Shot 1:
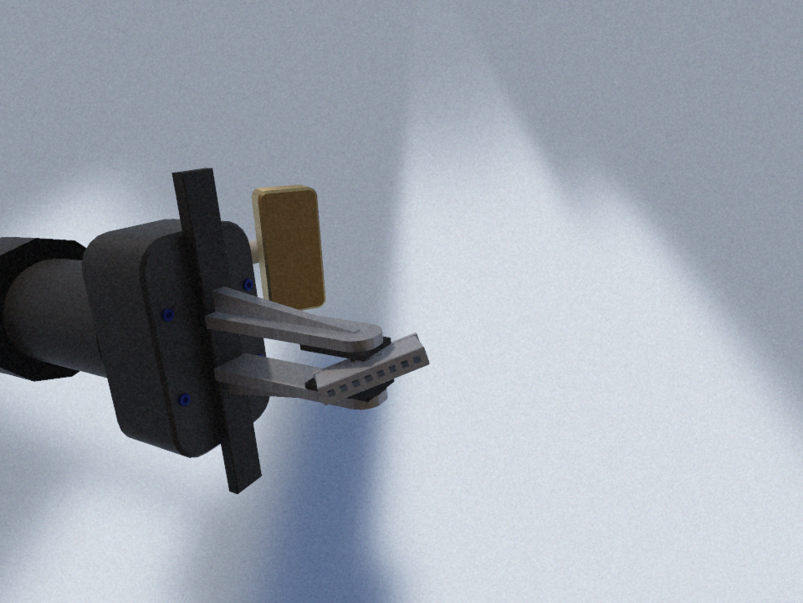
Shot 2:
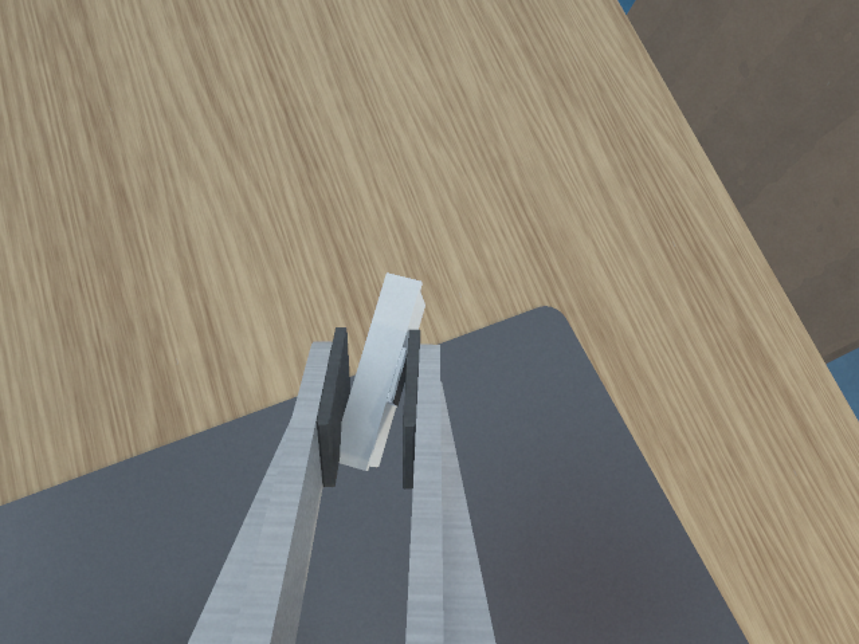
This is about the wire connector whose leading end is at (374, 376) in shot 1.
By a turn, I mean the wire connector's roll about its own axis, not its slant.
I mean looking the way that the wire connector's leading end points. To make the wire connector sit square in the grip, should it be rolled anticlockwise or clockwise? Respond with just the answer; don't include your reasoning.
anticlockwise
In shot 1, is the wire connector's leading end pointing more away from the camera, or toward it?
toward
